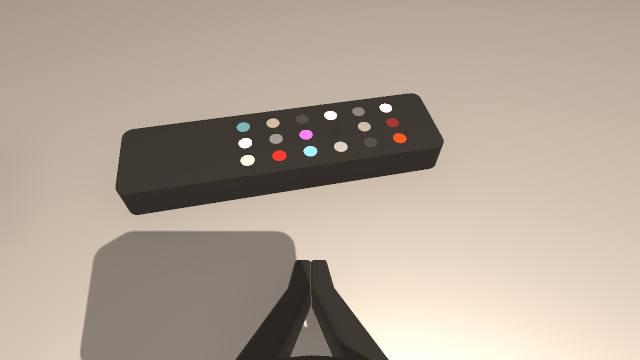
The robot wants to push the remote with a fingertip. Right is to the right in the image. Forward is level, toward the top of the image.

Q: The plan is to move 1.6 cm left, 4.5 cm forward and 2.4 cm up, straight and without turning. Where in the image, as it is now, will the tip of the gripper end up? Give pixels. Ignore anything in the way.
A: [277, 156]

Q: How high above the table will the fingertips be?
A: 3.1 cm

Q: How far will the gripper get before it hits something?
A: All the way
